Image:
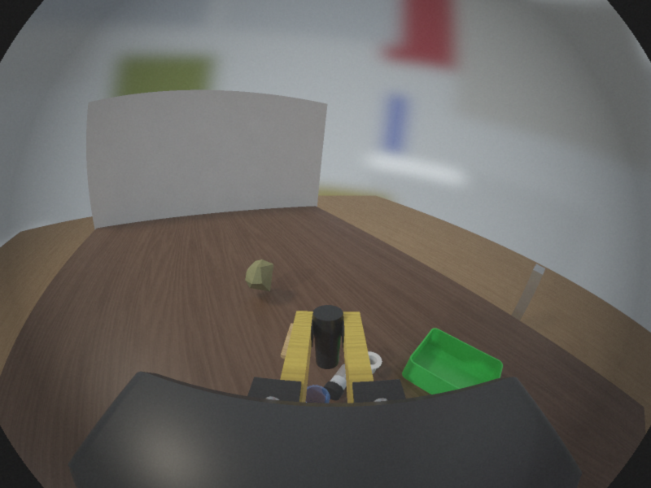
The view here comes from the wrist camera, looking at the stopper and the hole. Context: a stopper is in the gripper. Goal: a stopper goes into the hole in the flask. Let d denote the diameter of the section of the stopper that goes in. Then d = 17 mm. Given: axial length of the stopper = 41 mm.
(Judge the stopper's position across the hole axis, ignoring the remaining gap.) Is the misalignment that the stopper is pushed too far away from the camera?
Yes

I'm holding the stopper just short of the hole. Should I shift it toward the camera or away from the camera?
I should shift it toward the camera.

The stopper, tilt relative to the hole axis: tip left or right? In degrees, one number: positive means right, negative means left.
6

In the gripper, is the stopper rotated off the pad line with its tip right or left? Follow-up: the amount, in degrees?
0 degrees

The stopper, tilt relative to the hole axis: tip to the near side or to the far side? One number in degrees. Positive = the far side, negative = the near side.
-6

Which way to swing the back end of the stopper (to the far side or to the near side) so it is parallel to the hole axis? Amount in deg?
near side, 6 degrees

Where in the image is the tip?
[327, 361]

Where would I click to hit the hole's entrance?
[315, 396]

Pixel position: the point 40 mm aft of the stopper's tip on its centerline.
[327, 314]

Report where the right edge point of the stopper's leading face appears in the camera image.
[338, 362]

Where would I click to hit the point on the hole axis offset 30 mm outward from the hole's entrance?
[319, 374]

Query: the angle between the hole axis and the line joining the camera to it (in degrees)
30 degrees

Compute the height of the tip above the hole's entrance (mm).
31.5 mm

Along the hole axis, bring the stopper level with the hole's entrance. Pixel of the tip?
[322, 384]

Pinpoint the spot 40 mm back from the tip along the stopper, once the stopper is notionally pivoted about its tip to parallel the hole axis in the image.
[334, 319]

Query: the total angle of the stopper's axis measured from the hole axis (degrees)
9 degrees
